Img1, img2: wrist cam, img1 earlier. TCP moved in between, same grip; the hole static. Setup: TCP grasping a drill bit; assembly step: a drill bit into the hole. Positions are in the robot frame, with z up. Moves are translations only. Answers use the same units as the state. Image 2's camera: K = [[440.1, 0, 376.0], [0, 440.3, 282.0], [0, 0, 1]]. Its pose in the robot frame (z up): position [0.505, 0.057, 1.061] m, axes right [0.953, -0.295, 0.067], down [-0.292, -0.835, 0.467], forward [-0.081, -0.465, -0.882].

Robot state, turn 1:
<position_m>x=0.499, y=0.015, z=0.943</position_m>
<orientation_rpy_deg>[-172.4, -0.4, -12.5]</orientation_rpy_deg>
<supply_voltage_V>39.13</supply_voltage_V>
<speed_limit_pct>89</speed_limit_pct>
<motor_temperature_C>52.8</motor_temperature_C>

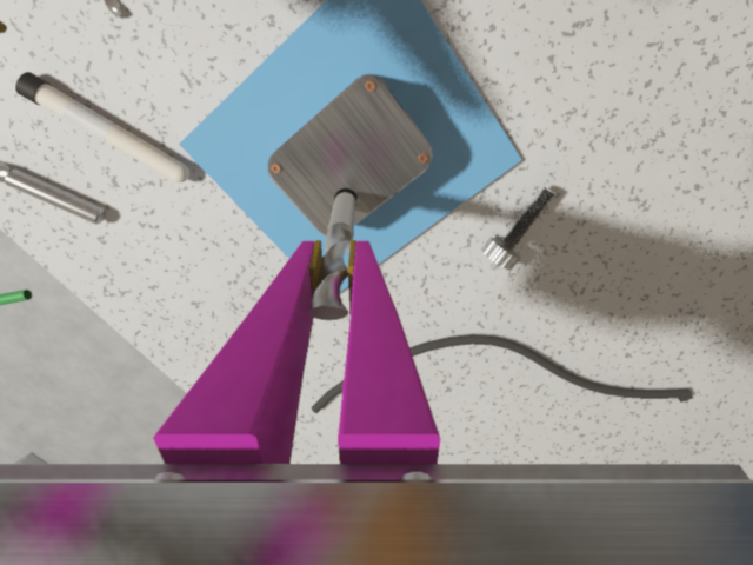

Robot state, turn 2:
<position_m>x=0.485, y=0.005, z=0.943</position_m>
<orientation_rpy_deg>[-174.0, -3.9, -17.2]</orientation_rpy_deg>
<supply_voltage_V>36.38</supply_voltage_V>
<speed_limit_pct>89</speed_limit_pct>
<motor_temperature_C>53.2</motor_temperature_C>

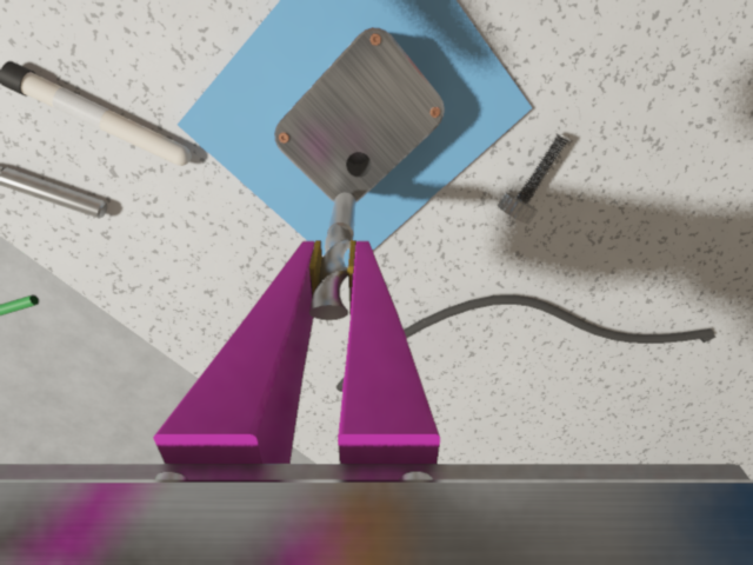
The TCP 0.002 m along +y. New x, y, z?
x=0.485, y=0.007, z=0.943

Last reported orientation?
[-174.0, -3.9, -17.2]

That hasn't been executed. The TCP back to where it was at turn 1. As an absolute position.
x=0.499, y=0.015, z=0.943
